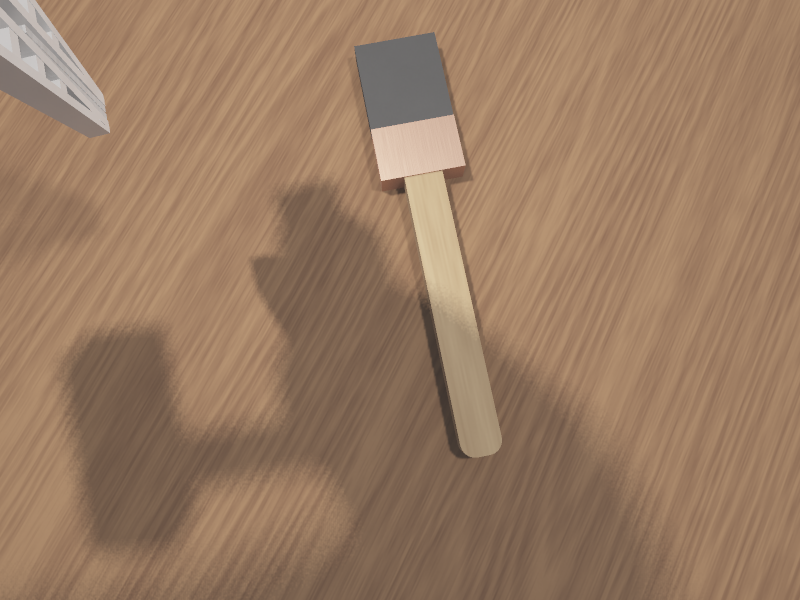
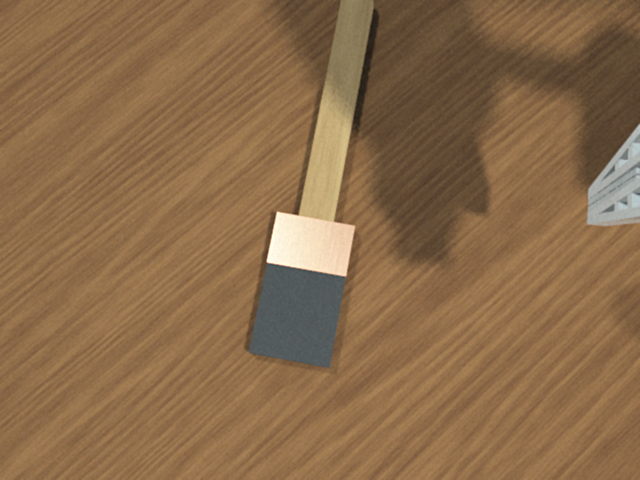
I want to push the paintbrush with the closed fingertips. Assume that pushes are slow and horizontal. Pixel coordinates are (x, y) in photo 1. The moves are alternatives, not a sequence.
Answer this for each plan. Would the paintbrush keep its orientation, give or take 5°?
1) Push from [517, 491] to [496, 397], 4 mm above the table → Yes.
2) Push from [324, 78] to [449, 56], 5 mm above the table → No.
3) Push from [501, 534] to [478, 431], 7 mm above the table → Yes.
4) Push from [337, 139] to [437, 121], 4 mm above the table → No.
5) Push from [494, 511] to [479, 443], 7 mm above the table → Yes.
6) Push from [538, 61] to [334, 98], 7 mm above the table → No.
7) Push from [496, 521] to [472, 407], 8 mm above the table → Yes.
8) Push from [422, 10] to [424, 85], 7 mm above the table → Yes.
